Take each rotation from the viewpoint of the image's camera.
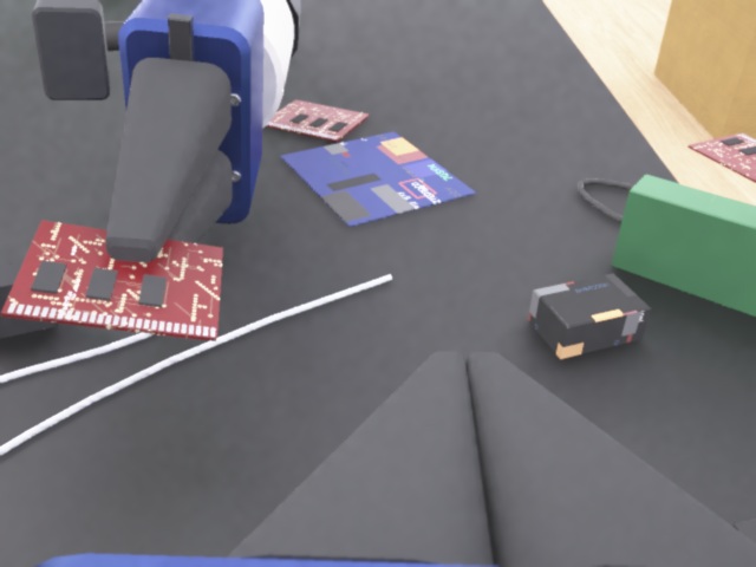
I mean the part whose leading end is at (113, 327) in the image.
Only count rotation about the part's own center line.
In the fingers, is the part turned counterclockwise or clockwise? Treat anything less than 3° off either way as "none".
Clockwise
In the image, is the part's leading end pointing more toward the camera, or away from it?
Toward
